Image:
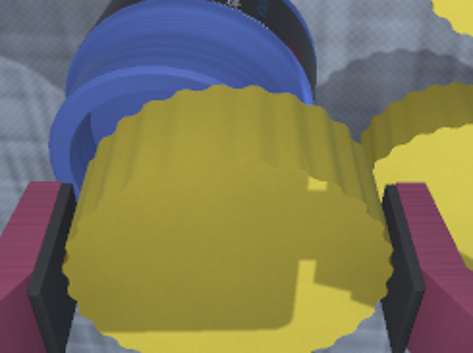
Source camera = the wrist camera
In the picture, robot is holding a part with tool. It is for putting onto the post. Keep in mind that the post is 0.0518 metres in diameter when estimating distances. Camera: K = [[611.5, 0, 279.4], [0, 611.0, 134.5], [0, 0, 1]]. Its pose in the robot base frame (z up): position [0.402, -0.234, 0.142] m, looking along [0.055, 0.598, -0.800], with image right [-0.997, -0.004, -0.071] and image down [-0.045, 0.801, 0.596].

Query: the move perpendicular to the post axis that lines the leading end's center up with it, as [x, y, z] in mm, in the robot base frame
[13.8, -0.1, 0.0]

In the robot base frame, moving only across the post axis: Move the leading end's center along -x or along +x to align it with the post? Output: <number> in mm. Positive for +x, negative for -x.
13.8
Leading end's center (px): (232, 202)
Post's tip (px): (170, 176)
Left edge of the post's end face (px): (51, 146)
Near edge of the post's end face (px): (191, 79)
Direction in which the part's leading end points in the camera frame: [-0.06, -0.63, 0.78]
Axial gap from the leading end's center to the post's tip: 6.9 mm
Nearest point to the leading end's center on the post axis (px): (163, 198)
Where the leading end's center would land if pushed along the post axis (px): (236, 179)
